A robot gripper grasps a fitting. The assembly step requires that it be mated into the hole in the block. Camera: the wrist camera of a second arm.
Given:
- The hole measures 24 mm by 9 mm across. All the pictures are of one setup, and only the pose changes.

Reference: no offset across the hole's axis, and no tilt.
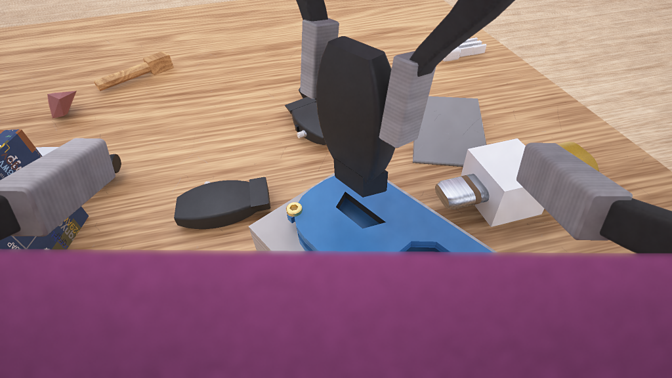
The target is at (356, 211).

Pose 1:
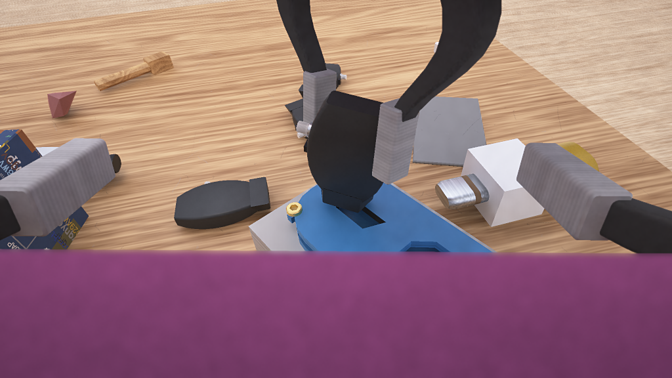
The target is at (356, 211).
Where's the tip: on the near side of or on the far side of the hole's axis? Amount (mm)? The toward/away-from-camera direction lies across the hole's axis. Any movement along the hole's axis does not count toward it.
4.8 mm to the far side

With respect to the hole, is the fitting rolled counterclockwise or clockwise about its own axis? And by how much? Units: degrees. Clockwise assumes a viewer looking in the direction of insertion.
31 deg counterclockwise

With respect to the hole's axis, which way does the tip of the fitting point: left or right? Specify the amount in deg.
6 deg left

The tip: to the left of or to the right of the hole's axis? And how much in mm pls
5.4 mm left

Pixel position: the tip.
(343, 200)

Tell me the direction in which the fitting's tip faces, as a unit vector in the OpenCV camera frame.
[-0.05, 0.60, 0.80]

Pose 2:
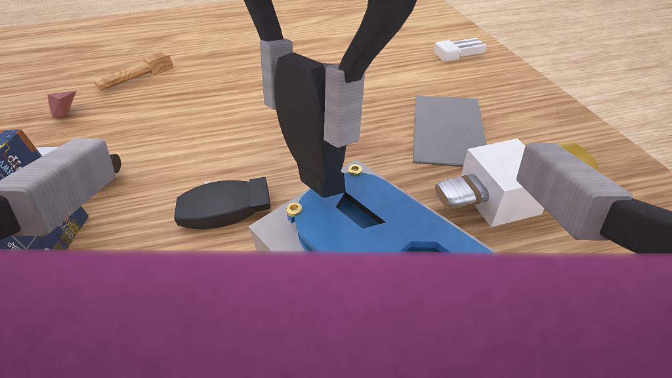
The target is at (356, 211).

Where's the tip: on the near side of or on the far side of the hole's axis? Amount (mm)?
8.3 mm to the far side

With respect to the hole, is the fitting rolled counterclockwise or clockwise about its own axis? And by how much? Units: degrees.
1 deg clockwise

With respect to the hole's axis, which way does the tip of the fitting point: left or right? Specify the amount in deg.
3 deg right

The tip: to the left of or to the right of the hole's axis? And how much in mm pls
14.5 mm left

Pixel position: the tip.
(319, 185)

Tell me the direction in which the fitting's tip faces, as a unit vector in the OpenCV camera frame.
[0.10, 0.76, 0.64]

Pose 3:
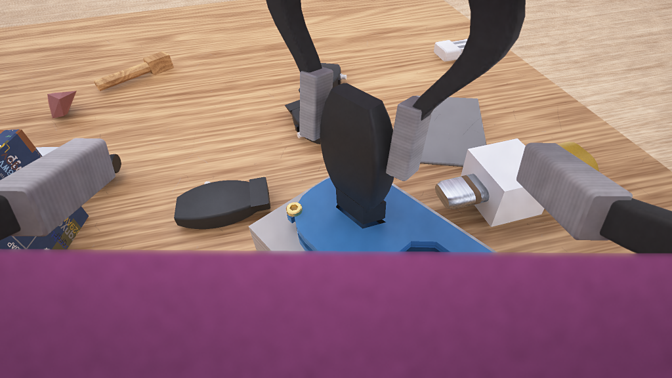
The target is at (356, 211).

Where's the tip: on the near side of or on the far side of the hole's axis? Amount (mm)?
0.0 mm

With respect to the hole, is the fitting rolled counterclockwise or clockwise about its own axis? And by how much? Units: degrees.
0 deg

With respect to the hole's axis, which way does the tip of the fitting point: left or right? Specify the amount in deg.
0 deg

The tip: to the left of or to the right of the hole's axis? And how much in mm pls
0.1 mm right

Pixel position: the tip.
(357, 209)

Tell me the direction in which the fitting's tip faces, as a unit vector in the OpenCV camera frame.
[0.05, 0.72, 0.69]

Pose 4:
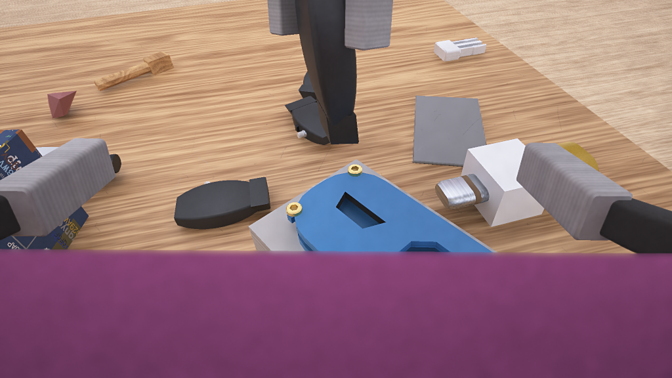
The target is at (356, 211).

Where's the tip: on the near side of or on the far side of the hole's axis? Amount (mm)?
0.7 mm to the far side

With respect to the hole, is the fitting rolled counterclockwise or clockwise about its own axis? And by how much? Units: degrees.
27 deg clockwise

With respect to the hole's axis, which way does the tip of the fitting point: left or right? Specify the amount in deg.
5 deg right

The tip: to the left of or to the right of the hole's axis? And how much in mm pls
6.2 mm left

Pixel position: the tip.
(337, 131)

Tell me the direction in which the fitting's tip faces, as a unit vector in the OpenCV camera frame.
[0.13, 0.80, 0.58]

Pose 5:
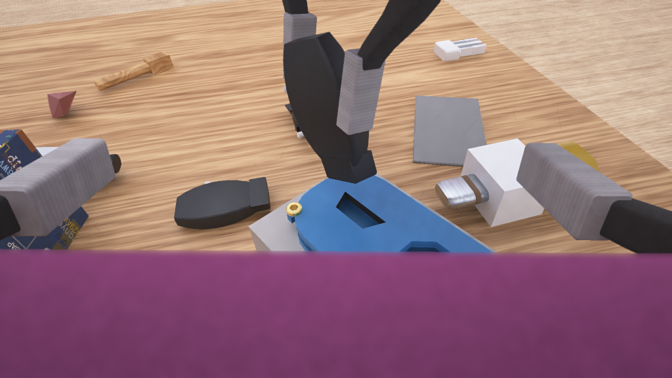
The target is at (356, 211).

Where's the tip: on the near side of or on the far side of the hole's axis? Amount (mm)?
4.4 mm to the far side

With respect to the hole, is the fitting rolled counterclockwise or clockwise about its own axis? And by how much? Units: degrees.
7 deg counterclockwise

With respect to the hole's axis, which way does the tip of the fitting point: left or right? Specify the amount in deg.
14 deg right

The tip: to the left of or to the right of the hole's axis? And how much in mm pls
3.1 mm left

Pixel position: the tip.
(348, 175)

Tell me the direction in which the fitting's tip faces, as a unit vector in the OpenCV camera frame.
[0.28, 0.85, 0.45]

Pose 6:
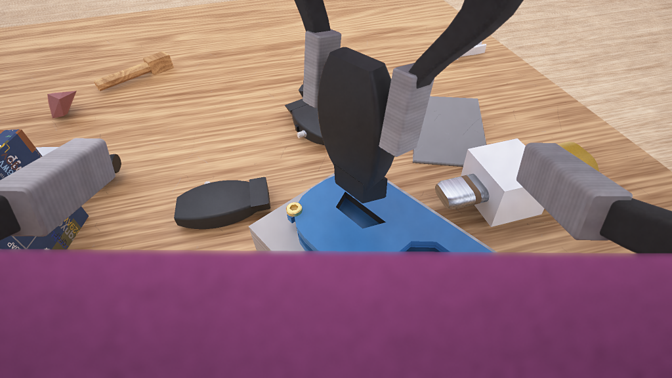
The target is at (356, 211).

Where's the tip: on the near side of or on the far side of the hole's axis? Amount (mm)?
0.2 mm to the far side

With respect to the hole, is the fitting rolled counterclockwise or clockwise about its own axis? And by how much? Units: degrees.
0 deg

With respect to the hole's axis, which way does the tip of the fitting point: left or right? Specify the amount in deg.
0 deg

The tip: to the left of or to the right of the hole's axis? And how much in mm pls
0.1 mm left

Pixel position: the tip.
(356, 188)

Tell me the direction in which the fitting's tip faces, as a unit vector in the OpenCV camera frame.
[0.04, 0.72, 0.69]

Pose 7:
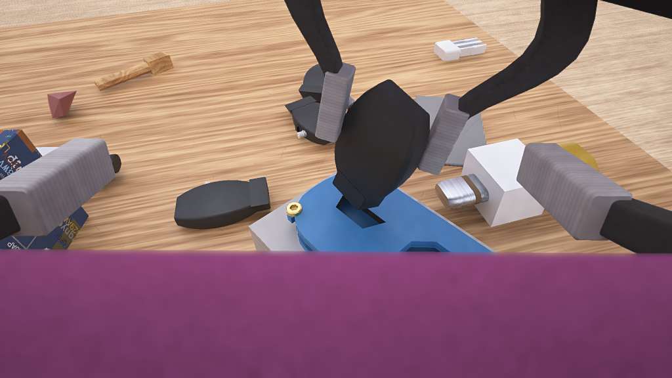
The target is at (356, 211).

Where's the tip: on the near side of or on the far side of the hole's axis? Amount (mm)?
5.0 mm to the far side

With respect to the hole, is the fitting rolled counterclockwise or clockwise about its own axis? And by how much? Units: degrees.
3 deg counterclockwise

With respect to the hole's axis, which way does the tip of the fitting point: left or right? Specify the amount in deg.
18 deg left

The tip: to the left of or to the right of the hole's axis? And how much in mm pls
2.0 mm left

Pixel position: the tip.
(351, 192)

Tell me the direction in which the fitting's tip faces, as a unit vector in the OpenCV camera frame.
[-0.25, 0.53, 0.81]
